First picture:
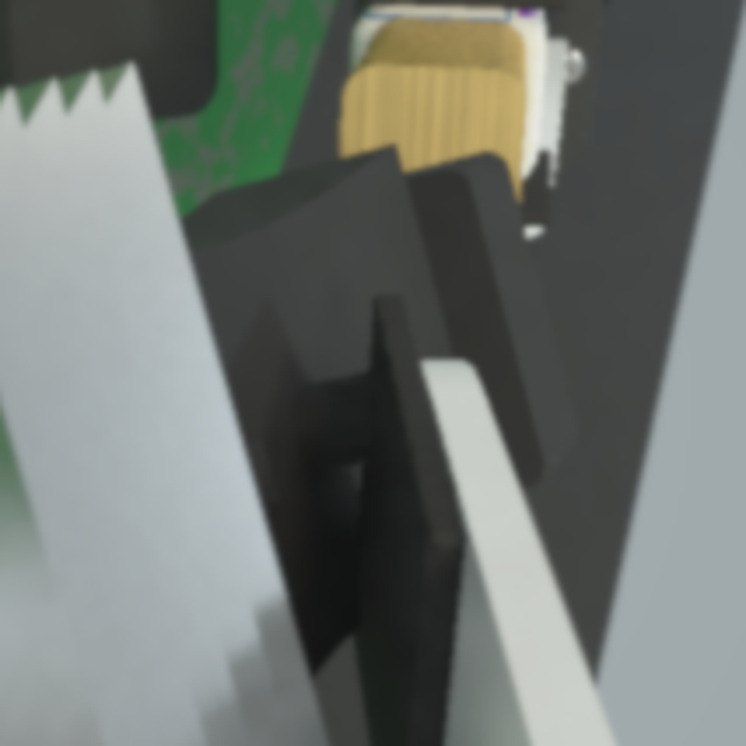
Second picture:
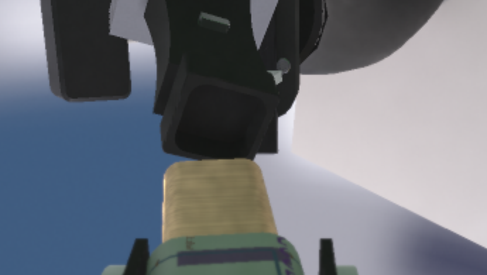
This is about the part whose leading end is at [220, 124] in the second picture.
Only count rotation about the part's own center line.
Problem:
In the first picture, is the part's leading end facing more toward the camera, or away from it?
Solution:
away
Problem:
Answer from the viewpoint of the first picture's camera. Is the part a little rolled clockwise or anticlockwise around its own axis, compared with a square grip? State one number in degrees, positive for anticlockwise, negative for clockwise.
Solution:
+18
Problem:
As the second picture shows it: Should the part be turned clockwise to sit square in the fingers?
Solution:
no
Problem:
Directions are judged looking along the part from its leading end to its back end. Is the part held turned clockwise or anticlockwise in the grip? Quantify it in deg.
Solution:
18° clockwise
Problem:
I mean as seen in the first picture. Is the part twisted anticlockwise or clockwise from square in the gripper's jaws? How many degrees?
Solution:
18° anticlockwise
